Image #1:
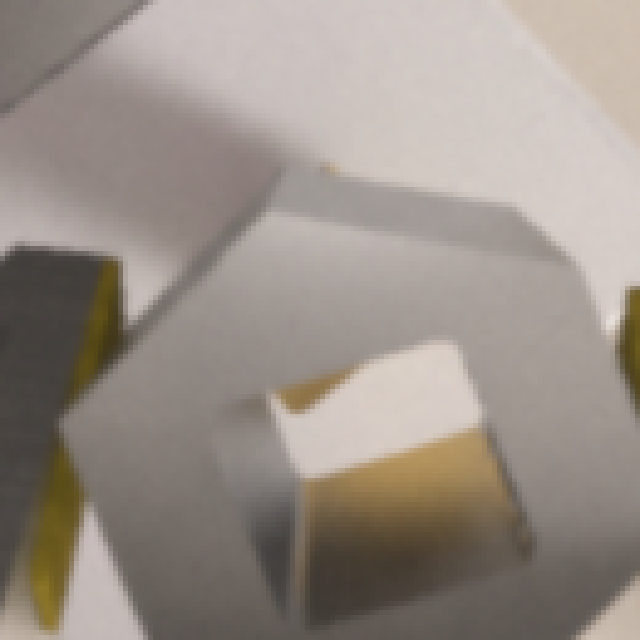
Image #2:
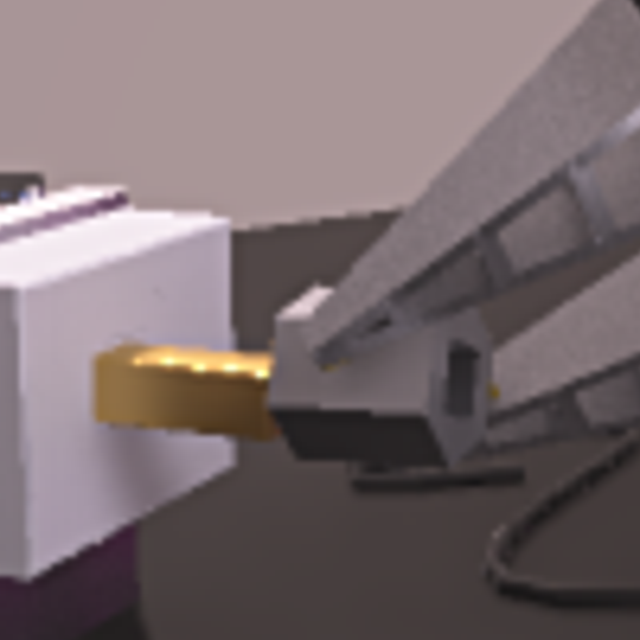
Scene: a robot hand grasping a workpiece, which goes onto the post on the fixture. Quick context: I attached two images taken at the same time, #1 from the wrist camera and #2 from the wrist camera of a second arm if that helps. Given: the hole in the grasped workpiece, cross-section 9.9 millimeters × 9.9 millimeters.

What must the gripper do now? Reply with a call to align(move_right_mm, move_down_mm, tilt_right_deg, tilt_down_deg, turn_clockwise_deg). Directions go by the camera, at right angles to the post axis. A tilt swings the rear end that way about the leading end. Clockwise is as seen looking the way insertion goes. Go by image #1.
align(-3.0, -3.1, -2, -2, -22)
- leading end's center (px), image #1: [361, 369]
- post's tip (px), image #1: [304, 302]
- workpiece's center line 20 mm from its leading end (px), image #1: [370, 472]
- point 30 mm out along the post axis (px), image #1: [262, 415]
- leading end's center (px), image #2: [304, 372]
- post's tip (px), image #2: [281, 400]
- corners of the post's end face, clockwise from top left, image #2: [264, 373], [297, 358], [298, 425], [265, 442]
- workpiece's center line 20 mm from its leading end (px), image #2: [442, 379]
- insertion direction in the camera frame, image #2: [-0.96, -0.09, 0.27]
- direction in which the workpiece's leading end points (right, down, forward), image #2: [-0.96, -0.04, 0.28]
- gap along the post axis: 4 mm
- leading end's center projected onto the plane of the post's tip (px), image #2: [280, 369]
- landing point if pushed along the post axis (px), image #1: [362, 357]
